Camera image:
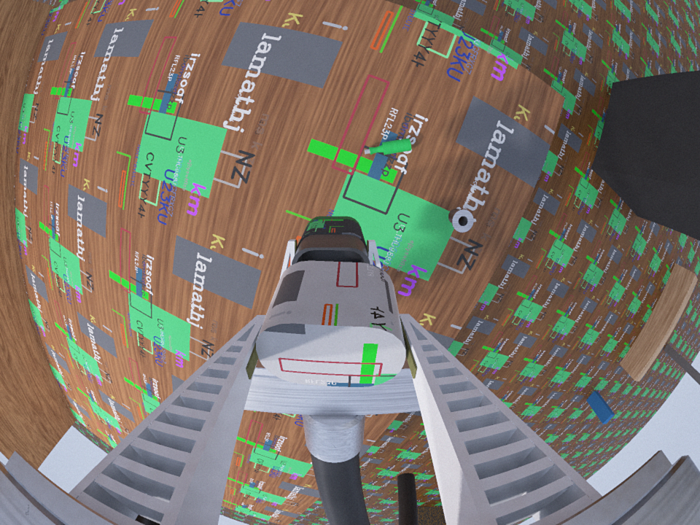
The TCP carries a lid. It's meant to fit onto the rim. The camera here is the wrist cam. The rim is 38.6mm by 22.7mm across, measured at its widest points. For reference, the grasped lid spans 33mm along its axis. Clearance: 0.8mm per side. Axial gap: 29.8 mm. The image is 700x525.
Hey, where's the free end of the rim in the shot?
(330, 269)
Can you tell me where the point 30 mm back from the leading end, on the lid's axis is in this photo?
(330, 352)
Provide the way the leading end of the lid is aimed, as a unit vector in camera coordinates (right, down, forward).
[0.02, -0.49, 0.87]
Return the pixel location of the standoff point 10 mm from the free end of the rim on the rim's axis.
(330, 278)
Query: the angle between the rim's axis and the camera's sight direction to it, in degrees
22°
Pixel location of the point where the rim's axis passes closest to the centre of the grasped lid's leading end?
(328, 298)
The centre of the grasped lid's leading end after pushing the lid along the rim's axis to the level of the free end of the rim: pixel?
(336, 265)
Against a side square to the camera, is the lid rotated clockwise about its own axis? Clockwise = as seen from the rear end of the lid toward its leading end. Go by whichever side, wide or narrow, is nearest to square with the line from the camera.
No
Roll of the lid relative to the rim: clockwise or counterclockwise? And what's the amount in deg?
Clockwise, 1°
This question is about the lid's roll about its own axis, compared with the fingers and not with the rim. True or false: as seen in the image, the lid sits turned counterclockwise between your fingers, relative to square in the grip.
False
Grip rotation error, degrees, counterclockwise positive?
-2°
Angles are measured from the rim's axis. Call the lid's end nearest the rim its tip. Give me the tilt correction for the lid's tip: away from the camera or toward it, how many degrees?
Away from the camera, 10°
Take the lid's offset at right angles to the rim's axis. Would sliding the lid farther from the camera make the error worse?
No
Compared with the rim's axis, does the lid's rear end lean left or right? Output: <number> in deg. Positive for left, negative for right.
+2
